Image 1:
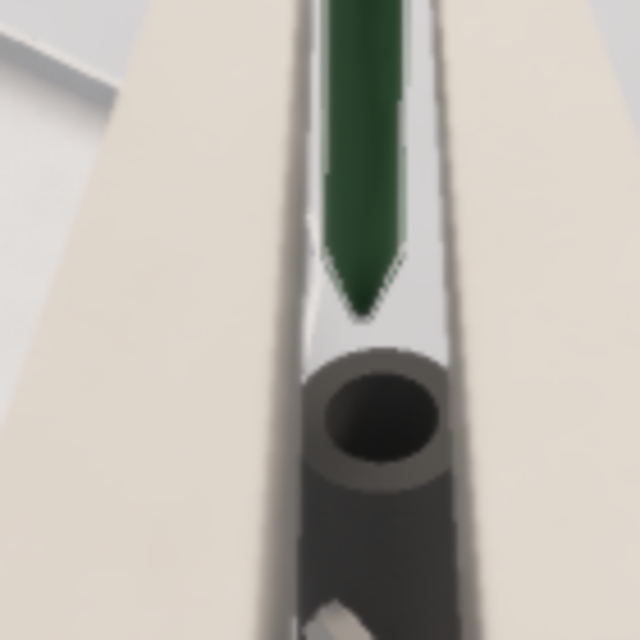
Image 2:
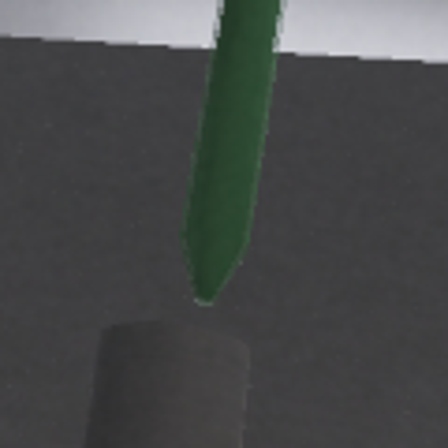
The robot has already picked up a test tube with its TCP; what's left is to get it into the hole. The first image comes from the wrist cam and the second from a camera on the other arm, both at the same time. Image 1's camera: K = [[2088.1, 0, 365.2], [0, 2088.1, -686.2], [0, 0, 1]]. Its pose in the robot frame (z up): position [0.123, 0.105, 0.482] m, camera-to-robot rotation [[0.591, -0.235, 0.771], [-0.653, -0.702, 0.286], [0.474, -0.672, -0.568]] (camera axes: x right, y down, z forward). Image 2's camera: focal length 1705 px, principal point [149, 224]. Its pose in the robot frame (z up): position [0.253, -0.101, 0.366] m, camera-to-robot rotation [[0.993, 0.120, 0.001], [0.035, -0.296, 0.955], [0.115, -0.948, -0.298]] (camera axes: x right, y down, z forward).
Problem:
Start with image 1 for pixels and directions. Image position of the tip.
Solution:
[361, 317]
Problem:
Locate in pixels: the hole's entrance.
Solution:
[381, 416]
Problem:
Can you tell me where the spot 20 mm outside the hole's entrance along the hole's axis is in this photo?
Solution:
[377, 246]
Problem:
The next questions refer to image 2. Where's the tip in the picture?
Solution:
[204, 303]
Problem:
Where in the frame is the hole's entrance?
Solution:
[173, 345]
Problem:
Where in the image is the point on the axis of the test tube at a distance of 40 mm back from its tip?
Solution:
[250, 13]
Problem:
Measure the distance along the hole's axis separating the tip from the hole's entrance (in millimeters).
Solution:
7.1 mm
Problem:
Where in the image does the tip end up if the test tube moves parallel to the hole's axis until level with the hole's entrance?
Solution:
[198, 359]
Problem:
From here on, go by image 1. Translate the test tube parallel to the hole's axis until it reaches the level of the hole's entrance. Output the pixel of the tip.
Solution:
[363, 376]
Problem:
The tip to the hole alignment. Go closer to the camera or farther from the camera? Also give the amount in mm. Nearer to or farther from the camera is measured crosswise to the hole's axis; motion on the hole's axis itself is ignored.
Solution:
Closer, 5.3 mm
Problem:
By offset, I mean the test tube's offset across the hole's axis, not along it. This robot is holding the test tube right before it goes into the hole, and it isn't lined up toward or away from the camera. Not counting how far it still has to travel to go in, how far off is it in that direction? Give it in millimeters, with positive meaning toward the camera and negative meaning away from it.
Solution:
-5.3 mm
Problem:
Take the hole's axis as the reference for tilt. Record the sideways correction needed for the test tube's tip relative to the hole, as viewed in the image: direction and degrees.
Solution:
Right, 2°
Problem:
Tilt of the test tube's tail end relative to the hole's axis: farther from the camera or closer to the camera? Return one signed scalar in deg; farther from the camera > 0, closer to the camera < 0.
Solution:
+2
